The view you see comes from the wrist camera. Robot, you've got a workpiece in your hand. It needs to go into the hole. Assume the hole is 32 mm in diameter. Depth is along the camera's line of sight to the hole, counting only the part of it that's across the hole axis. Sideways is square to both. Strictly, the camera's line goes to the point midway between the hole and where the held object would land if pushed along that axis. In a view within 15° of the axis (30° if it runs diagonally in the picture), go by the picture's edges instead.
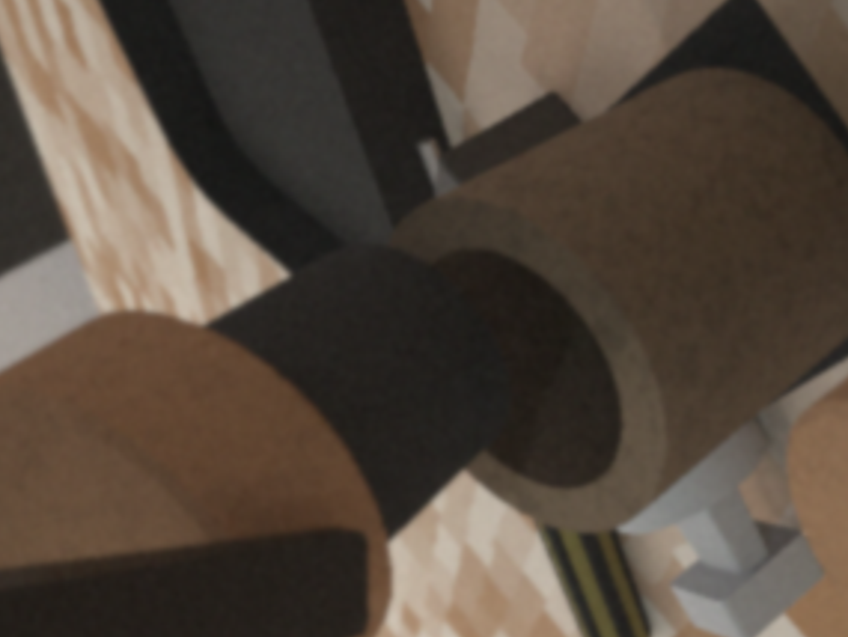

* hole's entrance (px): x=516, y=372
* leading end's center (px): x=407, y=353
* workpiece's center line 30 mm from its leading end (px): x=215, y=497
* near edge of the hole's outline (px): x=589, y=328
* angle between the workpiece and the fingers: 27°
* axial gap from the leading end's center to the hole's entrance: 3 mm
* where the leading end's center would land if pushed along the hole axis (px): x=424, y=342
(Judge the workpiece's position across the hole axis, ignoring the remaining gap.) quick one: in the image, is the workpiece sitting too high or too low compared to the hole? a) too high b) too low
a
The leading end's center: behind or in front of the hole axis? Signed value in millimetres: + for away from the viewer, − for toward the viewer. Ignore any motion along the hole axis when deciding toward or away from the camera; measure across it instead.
12
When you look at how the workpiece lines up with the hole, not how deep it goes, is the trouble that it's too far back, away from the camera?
Yes
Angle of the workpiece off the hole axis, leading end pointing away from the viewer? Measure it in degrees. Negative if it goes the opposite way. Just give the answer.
5
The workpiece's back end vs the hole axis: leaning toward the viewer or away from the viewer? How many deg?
toward, 5°
